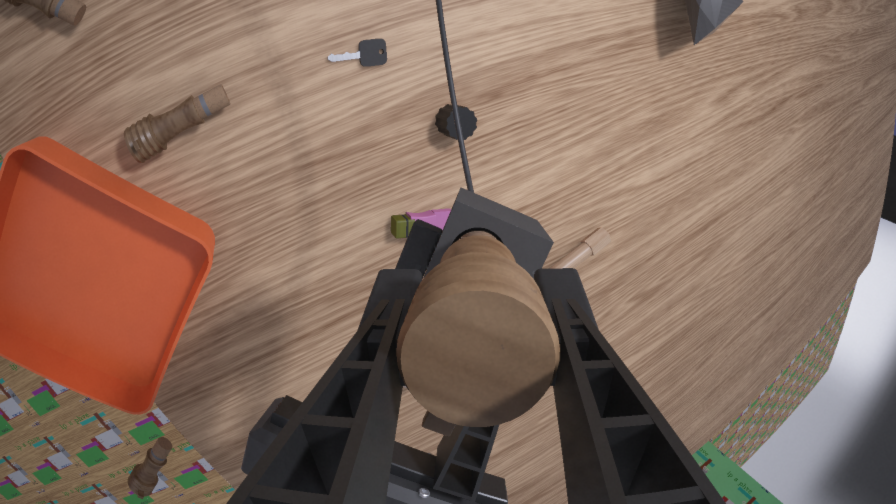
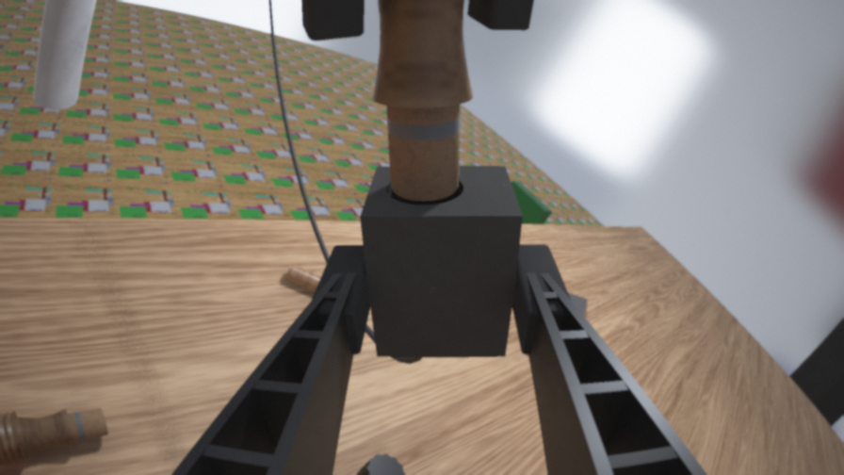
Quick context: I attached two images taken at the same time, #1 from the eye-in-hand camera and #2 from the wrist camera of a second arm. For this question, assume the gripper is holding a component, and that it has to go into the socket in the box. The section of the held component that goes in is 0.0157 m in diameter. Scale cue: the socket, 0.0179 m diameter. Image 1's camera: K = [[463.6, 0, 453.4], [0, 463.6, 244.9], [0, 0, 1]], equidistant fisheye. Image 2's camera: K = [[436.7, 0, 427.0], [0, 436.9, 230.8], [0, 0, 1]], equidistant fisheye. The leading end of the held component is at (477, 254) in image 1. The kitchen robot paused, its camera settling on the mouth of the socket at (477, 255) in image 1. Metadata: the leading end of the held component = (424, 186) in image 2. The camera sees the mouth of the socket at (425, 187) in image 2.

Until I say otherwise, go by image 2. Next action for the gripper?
It's lined up and straight, so guide it straight in.
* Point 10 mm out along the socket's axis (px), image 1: (477, 263)
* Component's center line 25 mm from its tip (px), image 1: (477, 277)
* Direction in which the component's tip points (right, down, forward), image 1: [0.05, -0.22, 0.97]
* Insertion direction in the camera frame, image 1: [0.05, -0.22, 0.97]
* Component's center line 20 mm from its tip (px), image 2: (423, 102)
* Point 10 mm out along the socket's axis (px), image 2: (424, 146)
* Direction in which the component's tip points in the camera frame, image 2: [0.02, 0.86, 0.51]
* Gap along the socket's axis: 0 mm
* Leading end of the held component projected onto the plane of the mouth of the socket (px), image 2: (424, 187)
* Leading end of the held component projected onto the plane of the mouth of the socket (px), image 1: (477, 254)
